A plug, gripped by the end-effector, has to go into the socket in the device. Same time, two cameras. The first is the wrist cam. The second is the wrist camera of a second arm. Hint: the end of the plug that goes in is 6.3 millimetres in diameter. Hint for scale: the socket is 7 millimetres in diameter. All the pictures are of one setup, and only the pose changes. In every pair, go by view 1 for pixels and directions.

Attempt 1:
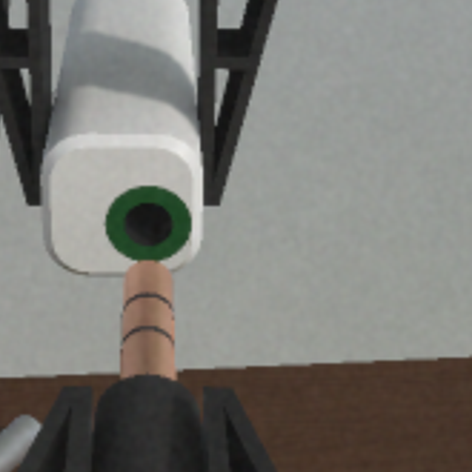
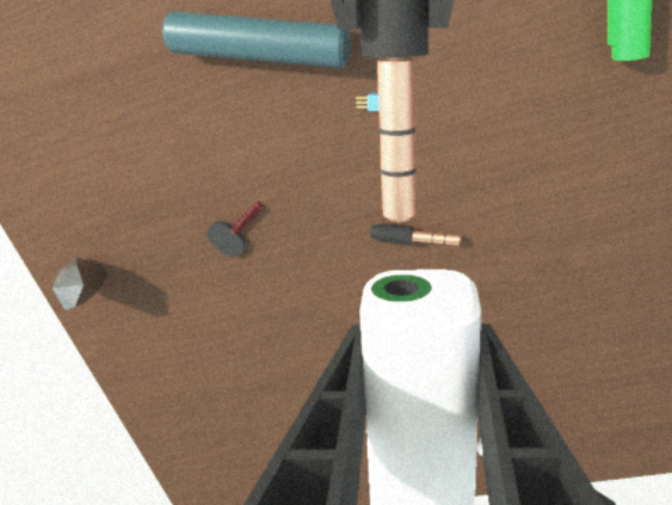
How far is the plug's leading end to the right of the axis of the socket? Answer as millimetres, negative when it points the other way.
0.0

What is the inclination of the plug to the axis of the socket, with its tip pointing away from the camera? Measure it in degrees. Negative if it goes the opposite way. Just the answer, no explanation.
0

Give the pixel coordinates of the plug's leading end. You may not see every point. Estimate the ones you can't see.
x=148, y=277

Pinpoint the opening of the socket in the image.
x=148, y=224

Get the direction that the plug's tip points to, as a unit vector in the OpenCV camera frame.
[0.03, -0.45, 0.89]

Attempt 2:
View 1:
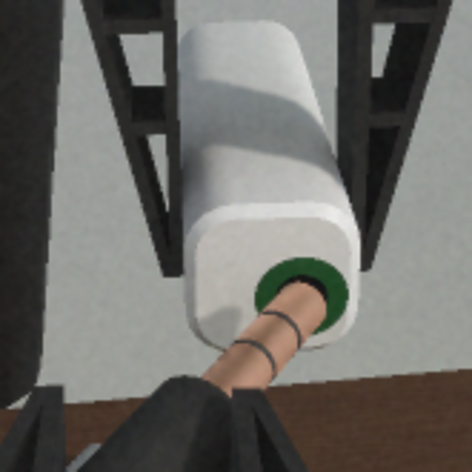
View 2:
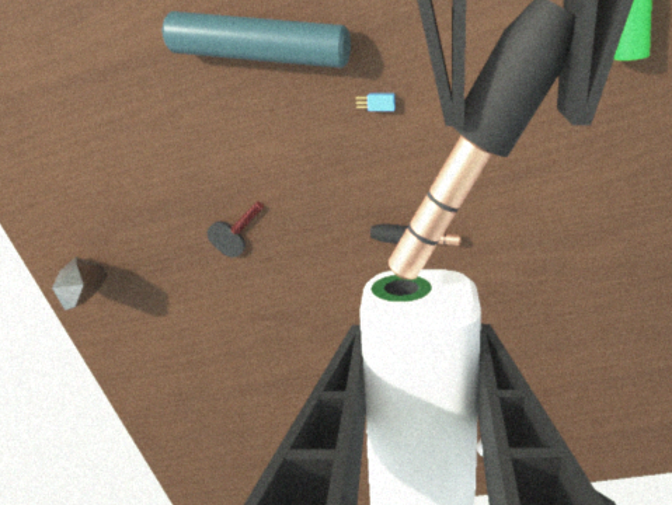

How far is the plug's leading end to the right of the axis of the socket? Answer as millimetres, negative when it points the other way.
0.4

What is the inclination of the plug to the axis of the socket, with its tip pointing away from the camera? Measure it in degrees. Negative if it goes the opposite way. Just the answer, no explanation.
9

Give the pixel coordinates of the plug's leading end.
x=305, y=301

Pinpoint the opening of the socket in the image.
x=301, y=297

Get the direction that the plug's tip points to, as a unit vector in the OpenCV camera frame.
[0.51, -0.37, 0.78]
